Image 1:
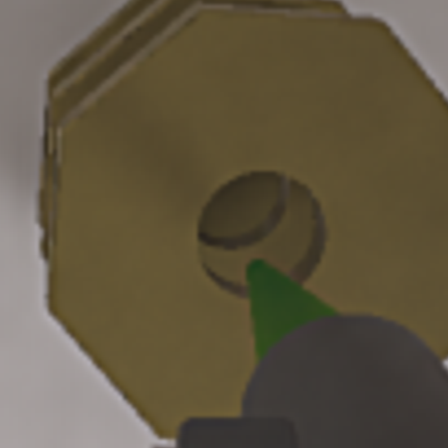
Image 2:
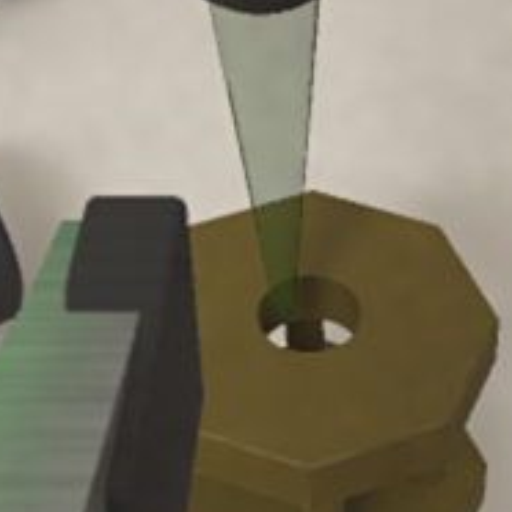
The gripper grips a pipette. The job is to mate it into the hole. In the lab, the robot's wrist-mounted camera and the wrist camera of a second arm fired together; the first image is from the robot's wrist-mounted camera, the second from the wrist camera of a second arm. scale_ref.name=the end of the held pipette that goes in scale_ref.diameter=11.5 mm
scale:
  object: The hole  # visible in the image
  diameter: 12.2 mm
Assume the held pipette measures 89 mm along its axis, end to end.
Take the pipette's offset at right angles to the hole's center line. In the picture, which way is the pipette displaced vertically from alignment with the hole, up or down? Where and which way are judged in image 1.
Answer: Down

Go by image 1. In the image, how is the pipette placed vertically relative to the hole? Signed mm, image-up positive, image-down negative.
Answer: -3 mm

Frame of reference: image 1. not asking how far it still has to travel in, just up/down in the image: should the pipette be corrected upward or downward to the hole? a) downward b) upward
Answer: b
